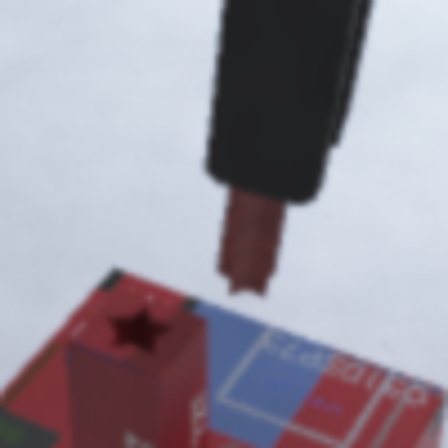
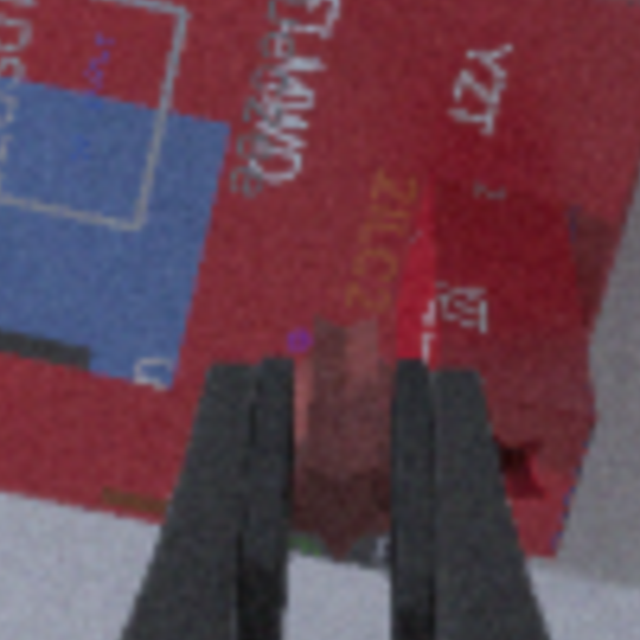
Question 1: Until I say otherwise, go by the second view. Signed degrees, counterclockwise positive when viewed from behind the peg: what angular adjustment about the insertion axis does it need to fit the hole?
-12
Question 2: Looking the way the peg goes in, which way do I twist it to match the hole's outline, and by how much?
Clockwise, 12°
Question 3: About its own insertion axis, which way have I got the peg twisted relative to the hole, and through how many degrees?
Counterclockwise, through 12 degrees.
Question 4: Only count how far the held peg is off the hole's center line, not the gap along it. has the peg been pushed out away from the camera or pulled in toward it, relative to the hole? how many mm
pulled in toward the camera, 11 mm
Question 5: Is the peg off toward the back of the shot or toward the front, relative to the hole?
Toward the front
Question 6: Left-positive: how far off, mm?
12 mm
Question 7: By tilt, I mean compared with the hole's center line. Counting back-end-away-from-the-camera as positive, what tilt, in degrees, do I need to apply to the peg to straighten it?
6 degrees
